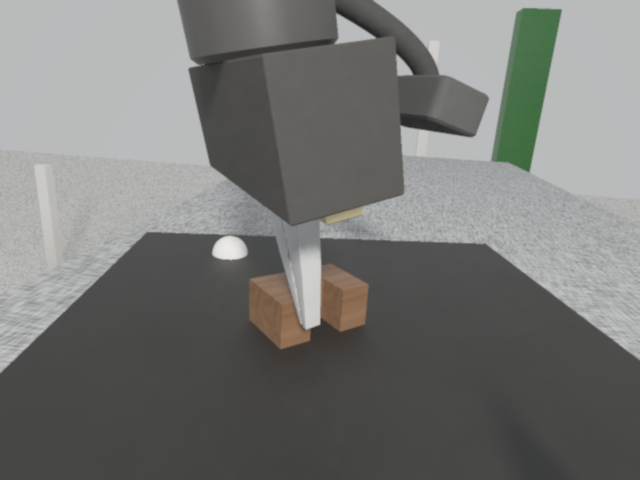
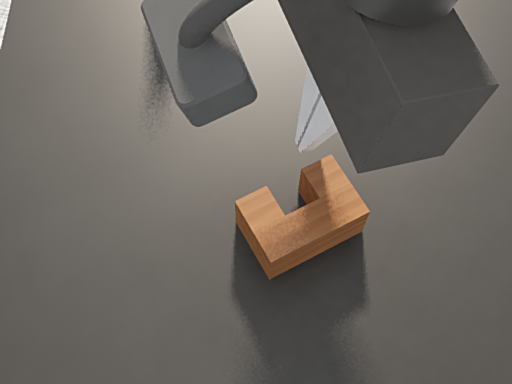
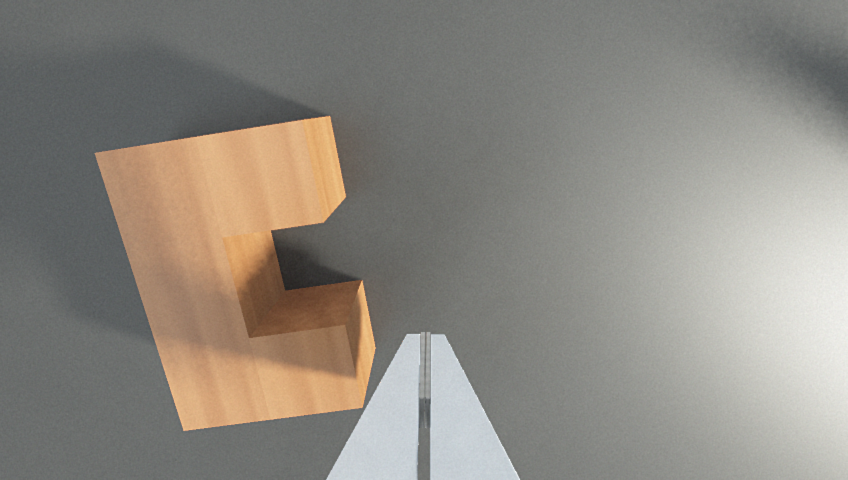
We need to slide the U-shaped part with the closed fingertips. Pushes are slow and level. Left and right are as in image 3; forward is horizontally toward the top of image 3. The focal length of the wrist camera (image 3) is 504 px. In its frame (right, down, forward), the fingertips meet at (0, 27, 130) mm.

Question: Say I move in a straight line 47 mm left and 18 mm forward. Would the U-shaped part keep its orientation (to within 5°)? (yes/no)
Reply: no

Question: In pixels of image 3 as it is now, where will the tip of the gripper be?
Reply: (238, 279)

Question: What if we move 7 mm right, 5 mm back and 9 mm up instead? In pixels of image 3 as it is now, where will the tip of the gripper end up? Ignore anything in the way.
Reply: (452, 381)
